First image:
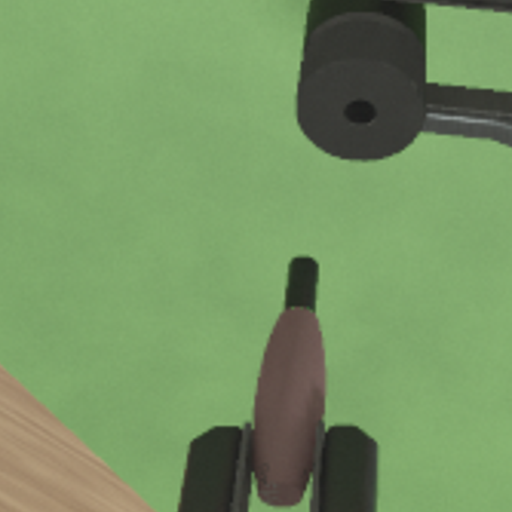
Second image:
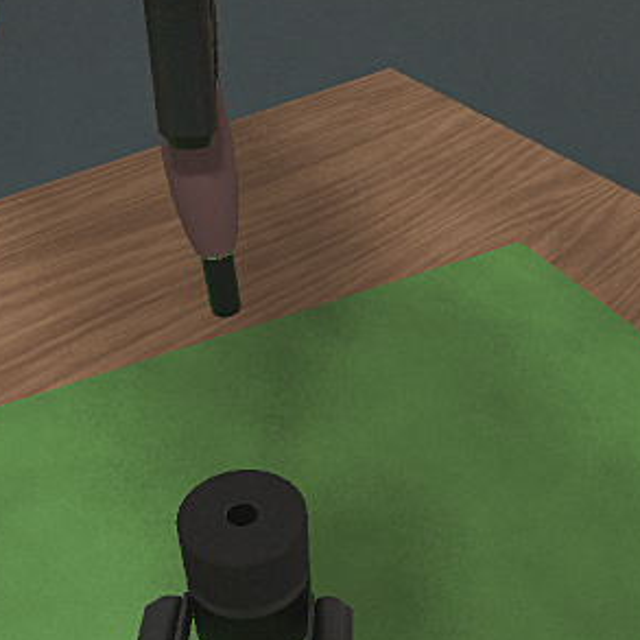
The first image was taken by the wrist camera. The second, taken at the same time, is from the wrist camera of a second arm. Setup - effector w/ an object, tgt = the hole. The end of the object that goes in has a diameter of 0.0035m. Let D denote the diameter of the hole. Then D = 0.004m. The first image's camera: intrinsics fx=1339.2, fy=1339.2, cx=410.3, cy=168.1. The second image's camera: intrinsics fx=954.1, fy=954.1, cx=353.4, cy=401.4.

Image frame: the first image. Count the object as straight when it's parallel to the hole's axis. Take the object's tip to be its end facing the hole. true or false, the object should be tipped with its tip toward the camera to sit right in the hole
false

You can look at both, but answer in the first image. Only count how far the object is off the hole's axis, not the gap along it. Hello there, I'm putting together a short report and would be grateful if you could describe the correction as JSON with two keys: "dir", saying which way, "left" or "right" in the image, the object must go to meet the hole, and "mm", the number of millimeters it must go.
{"dir": "right", "mm": 5}

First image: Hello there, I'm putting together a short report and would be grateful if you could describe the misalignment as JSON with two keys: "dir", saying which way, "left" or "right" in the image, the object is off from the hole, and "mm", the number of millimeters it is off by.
{"dir": "left", "mm": 5}
